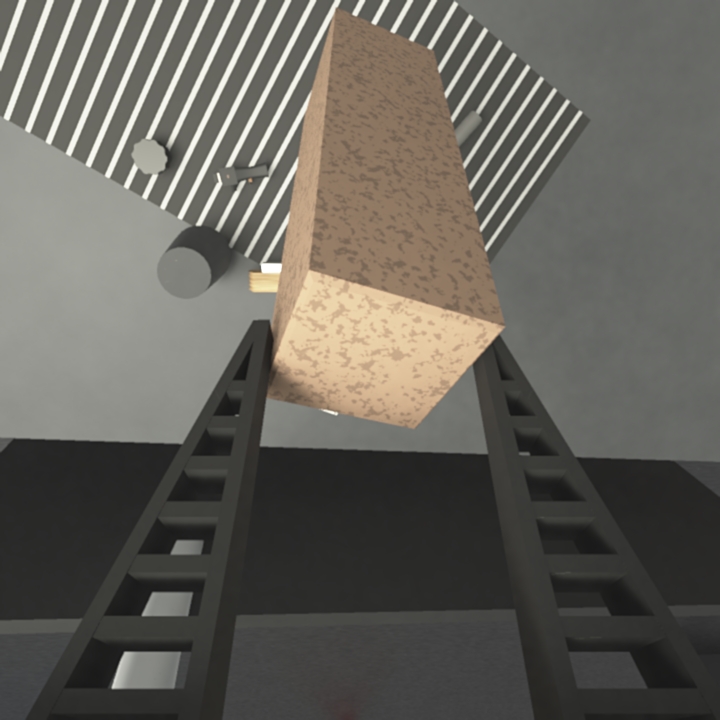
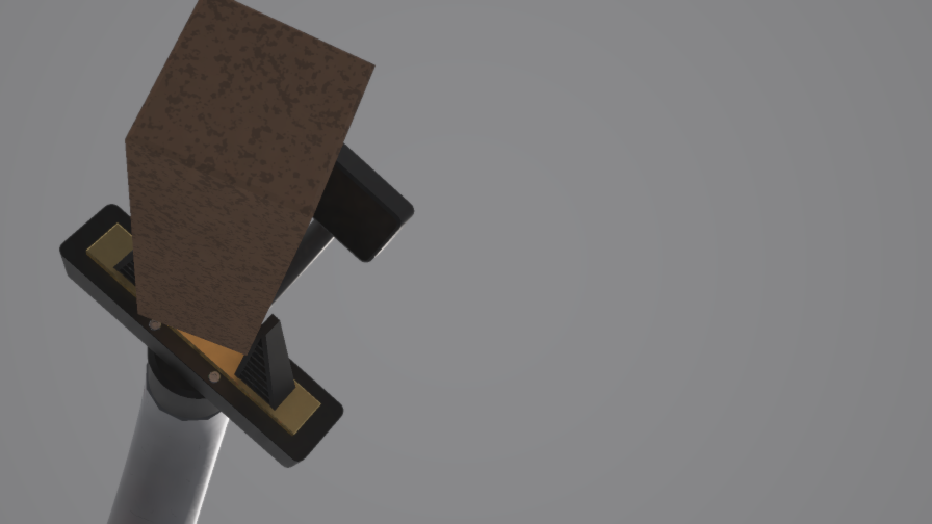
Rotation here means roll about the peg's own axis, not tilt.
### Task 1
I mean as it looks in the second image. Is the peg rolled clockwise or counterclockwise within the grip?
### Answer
Counterclockwise

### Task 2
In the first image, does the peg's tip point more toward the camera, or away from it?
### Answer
Away

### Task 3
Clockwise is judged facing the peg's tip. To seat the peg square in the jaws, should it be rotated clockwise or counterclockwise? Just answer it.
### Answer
Clockwise

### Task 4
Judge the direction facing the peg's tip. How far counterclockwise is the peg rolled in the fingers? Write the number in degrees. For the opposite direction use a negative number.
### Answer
20.9
